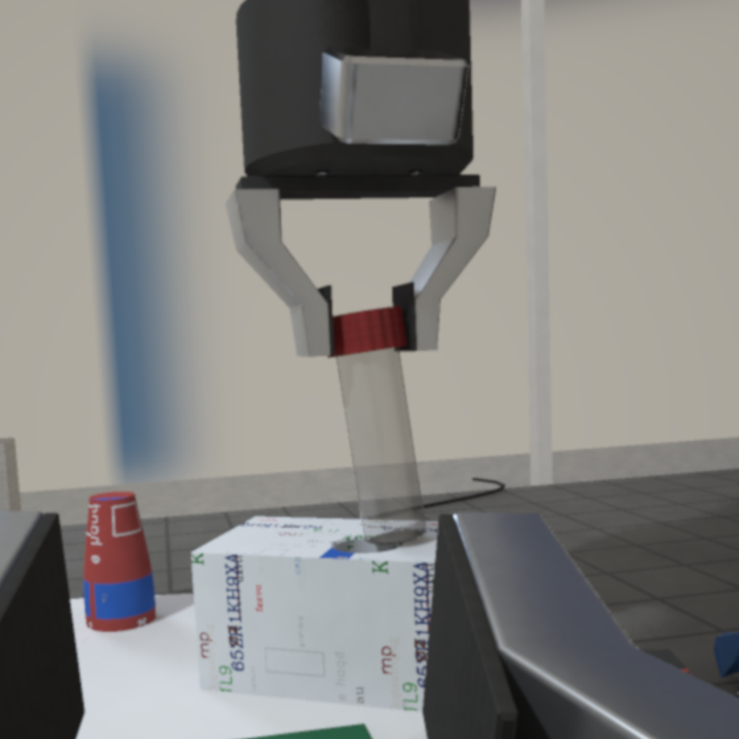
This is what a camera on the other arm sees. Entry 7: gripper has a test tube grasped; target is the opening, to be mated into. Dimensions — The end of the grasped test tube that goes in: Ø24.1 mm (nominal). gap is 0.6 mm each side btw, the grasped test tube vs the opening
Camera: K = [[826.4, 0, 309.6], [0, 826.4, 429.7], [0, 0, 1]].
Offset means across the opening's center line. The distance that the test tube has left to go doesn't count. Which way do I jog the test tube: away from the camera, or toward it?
toward
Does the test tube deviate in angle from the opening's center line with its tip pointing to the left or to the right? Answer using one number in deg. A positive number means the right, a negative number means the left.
6
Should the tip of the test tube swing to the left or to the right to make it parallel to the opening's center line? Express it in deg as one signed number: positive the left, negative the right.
6
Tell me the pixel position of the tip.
[395, 537]
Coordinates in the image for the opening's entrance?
[366, 544]
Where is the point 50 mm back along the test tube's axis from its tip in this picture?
[375, 408]
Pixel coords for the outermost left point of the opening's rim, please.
[333, 545]
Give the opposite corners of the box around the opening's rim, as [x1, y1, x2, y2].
[333, 536, 400, 552]
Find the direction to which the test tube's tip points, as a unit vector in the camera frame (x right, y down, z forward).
[0.16, 0.98, 0.08]
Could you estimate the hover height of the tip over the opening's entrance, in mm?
1.4 mm
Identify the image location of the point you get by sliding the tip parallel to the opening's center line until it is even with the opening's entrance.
[395, 540]
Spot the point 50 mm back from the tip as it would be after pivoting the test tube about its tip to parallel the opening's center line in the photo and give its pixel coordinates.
[390, 407]
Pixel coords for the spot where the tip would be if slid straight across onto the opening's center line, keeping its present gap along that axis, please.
[366, 540]
